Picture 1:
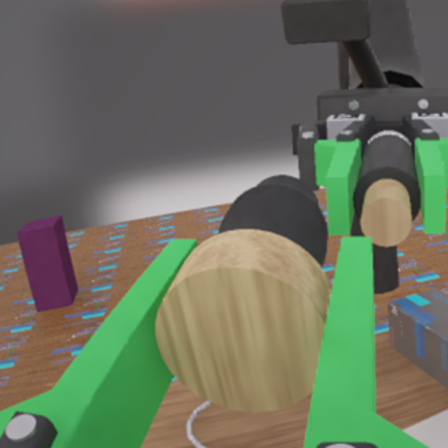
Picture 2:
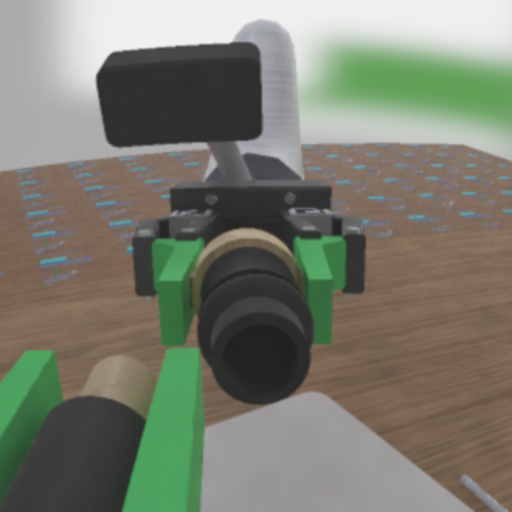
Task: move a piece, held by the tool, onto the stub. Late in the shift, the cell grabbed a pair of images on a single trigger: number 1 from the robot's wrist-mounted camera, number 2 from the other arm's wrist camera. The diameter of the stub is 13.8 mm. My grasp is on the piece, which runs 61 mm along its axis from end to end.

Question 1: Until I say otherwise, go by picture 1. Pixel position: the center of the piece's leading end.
(283, 208)
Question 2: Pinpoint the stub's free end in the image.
(386, 222)
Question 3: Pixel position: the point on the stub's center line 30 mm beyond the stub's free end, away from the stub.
(384, 267)
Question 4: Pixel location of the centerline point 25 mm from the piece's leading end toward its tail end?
(270, 250)
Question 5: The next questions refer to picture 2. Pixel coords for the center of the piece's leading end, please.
(261, 360)
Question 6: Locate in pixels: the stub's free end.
(122, 386)
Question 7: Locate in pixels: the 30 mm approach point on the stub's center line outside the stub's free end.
(146, 324)
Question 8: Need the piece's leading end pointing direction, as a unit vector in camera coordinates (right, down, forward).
[0.05, 0.38, -0.93]
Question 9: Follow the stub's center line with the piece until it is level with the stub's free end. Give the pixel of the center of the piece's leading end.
(261, 363)
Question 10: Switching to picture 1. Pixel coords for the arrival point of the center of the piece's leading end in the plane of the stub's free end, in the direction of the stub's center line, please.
(284, 207)
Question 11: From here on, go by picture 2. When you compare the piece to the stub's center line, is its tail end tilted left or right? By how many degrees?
Left, 2°
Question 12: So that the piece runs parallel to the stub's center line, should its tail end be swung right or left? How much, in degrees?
Right, 2°
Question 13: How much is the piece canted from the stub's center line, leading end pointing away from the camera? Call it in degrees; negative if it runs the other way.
-6
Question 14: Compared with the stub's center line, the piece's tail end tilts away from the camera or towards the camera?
Away
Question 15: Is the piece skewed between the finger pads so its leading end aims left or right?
Right
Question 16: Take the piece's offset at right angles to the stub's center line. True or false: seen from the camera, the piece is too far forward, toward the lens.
True
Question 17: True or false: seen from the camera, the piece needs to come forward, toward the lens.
False
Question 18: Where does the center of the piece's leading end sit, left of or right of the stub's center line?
Right
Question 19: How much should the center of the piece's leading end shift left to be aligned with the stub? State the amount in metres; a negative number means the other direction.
0.026
